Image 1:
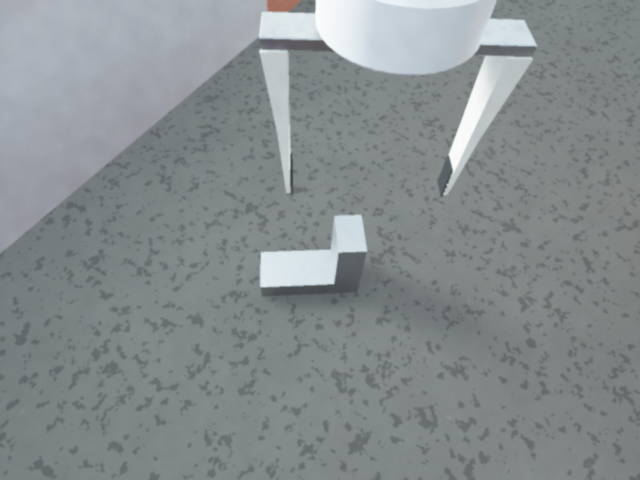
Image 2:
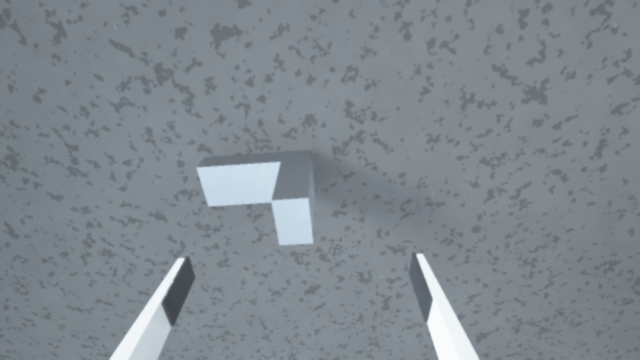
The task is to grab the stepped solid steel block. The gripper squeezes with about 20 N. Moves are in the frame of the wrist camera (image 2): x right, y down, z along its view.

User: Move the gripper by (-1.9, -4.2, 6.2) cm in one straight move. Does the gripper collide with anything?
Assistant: No

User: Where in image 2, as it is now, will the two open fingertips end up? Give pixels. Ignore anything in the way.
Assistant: (203, 173) and (352, 170)

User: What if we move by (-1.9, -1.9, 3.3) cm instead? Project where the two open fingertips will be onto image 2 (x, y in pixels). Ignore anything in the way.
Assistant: (183, 214) and (357, 211)

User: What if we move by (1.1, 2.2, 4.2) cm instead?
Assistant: (242, 284) and (408, 281)
